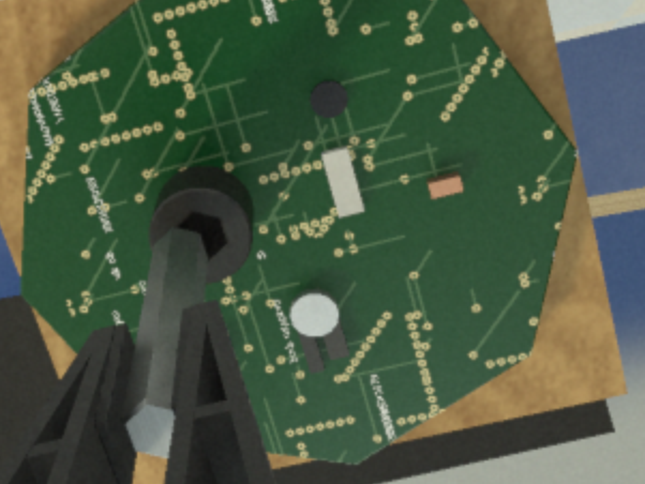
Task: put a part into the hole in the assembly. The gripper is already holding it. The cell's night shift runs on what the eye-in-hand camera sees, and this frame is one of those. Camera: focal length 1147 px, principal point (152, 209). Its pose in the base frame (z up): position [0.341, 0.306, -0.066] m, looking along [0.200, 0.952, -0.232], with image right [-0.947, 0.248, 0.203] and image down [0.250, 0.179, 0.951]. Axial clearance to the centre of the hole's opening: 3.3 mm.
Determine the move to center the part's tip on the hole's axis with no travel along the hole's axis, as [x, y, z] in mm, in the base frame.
[-2.9, 0.0, 0.1]
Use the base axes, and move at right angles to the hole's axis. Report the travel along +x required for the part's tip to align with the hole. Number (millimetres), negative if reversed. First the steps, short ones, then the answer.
Move right ≈ 2.6 mm, along [-0.89, 0.24, 0.38]
Move farther from the camera ≈ -1.2 mm, along [0.45, 0.48, 0.76]
x: 2.6 × -0.89 + -1.2 × 0.45 = -2.9 mm
Final answer: -2.9
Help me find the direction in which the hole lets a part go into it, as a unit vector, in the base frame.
[0.00, 0.85, -0.53]
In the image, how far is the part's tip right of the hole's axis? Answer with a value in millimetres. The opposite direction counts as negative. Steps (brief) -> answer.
Tip at (181, 250), hole at (200, 237)
Gap along the axis ≈ 3.3 mm
Pushed straight in, it lands at (182, 241)
Its miss has a component of 16.6 px left
Scale that way ≈ 6.44 px/mm
Offset = 16.6 / 6.44 = 2.6 mm
Final answer: -2.6
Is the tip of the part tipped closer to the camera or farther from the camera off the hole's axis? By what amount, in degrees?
1° closer
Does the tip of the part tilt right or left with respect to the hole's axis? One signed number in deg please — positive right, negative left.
-2
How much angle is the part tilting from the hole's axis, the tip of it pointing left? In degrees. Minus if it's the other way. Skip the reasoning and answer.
2
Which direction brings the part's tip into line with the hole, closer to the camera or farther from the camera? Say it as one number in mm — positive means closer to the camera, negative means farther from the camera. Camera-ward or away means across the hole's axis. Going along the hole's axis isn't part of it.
1.2
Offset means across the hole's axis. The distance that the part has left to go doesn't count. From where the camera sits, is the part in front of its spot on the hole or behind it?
behind
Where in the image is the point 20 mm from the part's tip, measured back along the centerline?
(172, 310)
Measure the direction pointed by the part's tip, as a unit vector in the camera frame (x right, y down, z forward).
[0.08, -0.38, 0.92]
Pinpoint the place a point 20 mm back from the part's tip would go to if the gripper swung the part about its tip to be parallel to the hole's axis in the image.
(169, 307)
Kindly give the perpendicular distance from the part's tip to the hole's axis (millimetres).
2.9
